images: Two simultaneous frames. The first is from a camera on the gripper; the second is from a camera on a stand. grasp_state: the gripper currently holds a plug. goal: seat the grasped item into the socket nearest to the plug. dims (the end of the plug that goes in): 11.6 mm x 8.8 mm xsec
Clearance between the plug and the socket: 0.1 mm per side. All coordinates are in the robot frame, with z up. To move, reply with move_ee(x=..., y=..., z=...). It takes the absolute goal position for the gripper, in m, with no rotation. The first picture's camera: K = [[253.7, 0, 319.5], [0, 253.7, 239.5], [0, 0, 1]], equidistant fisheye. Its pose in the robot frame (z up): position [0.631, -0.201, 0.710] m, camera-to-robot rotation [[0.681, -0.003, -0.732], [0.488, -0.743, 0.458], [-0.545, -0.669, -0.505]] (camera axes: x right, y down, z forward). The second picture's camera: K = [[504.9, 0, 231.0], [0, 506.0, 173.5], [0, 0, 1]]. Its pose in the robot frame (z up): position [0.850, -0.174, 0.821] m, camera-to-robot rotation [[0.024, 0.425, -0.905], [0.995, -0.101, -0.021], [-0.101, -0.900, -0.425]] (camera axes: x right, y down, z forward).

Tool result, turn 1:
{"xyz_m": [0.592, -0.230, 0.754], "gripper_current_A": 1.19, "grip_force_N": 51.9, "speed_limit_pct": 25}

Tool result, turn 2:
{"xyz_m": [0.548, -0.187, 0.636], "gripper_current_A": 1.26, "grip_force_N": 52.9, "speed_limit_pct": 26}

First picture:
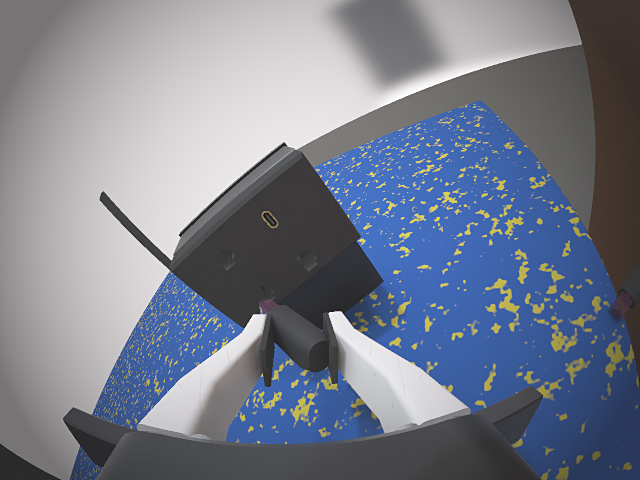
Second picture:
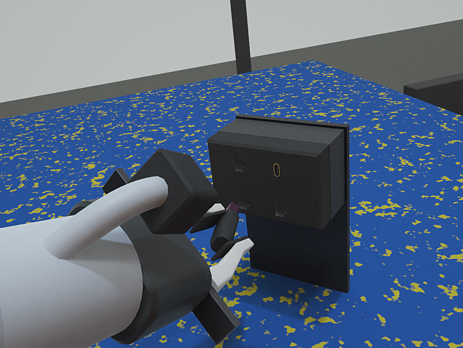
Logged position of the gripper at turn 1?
[0.592, -0.230, 0.754]
